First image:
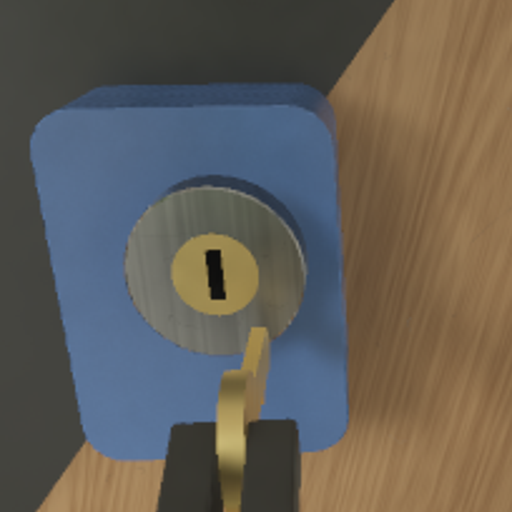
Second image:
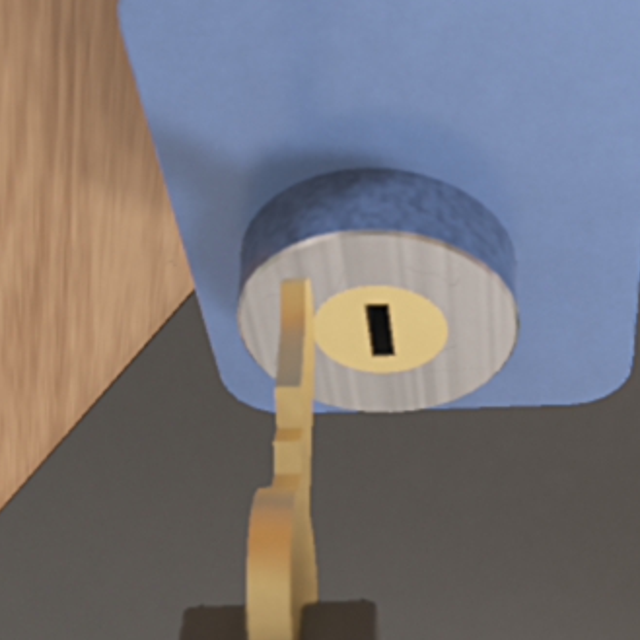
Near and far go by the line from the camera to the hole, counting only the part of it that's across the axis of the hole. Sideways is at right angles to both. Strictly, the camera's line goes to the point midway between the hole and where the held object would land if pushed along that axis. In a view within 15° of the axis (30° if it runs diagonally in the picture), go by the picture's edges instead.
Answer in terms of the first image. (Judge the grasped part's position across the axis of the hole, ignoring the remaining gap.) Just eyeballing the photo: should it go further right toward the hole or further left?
It should go further left.
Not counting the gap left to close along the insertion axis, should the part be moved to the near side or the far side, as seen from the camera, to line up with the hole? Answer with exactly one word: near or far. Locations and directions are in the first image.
near
